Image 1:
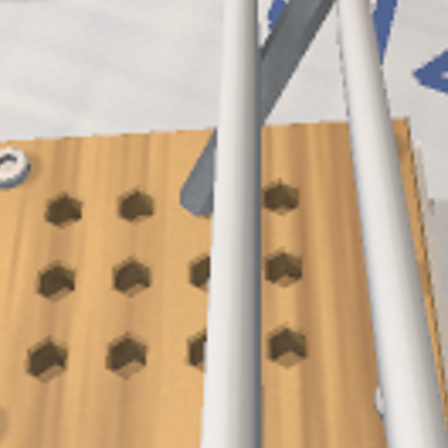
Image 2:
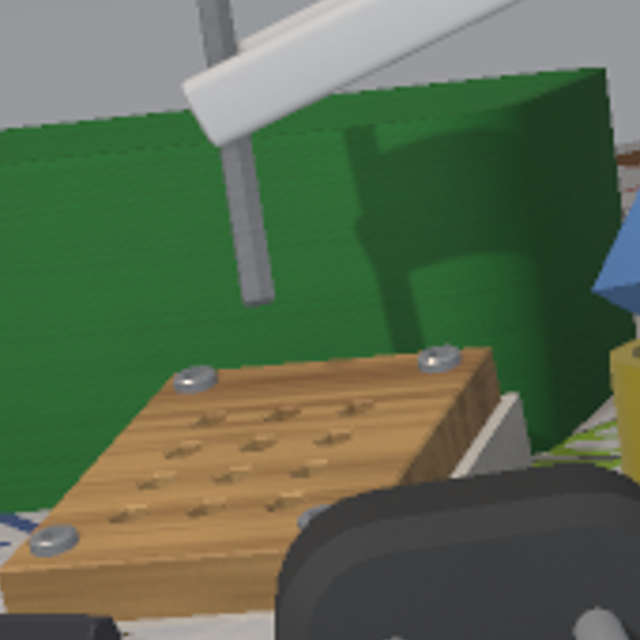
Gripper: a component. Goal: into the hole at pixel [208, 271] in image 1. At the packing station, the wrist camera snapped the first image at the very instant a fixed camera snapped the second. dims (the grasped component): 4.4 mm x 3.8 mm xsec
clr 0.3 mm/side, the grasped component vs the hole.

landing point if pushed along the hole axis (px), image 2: [289, 440]

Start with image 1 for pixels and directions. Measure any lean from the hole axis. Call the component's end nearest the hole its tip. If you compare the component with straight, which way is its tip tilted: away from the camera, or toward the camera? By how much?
Toward the camera, 5 degrees

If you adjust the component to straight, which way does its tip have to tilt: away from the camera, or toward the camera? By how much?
Away from the camera, 5 degrees
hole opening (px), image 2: [258, 443]
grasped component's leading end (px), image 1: [195, 203]
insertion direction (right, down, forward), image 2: [0.15, 0.95, 0.29]
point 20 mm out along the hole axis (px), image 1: [194, 167]

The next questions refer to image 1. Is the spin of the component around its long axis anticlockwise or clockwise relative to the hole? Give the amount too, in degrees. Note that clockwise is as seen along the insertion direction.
0°

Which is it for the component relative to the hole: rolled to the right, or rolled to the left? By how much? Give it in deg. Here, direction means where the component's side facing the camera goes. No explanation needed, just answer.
0°
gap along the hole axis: 19.1 mm

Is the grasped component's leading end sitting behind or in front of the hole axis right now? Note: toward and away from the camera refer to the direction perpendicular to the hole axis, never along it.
in front
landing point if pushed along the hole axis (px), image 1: [208, 303]
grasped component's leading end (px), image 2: [259, 303]
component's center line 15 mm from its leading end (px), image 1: [249, 109]
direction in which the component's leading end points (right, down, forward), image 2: [0.19, 0.96, -0.22]

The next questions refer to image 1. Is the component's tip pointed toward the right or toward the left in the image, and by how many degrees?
Toward the left, 29°

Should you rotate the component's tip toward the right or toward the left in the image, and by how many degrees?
Toward the right, 29°
